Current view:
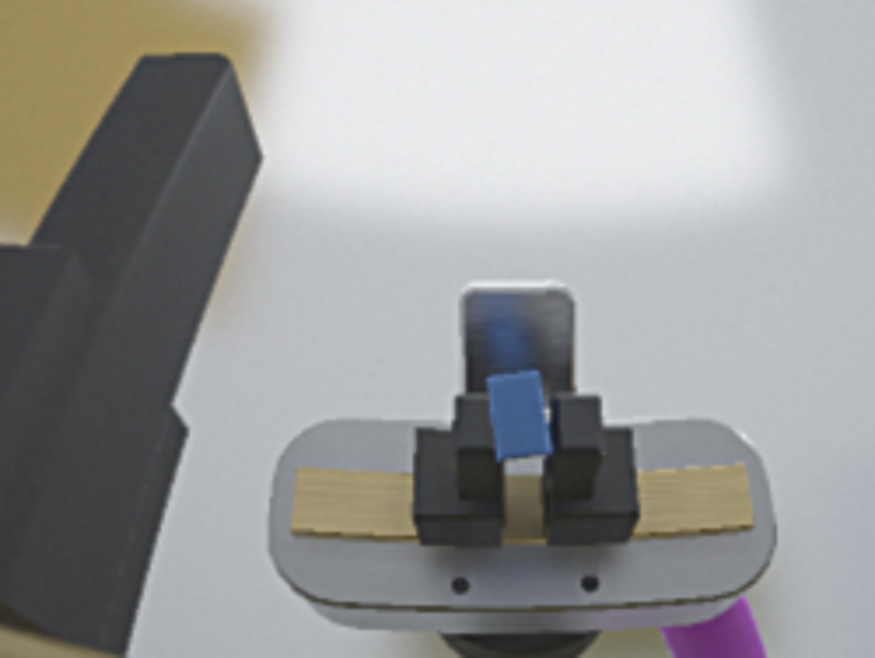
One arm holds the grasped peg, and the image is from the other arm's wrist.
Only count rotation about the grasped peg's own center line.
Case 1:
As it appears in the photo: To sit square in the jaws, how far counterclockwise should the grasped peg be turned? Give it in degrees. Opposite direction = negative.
-8

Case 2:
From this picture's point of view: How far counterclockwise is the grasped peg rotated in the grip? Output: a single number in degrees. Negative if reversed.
8

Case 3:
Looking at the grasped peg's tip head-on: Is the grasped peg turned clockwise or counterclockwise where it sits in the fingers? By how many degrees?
counterclockwise, 8°
